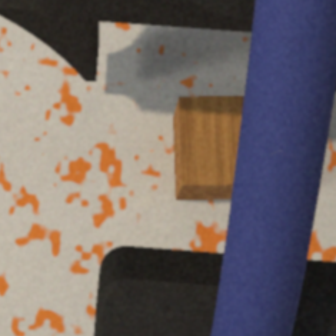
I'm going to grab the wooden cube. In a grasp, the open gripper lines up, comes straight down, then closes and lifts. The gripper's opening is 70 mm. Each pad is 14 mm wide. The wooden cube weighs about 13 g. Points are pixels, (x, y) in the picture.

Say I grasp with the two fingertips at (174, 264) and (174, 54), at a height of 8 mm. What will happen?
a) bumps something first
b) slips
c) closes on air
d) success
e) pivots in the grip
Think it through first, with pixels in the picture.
Way in: clear.
The fingers overlap it by 20 mm from their tips.
Width at the pads: 27 mm
Once gripped, the pads press on it head-on.
Weight: about 13 g
Center of mass: (220, 149), 13 mm horizontally from the middle of where it's gripped
The pads can hold that.
Answer: d
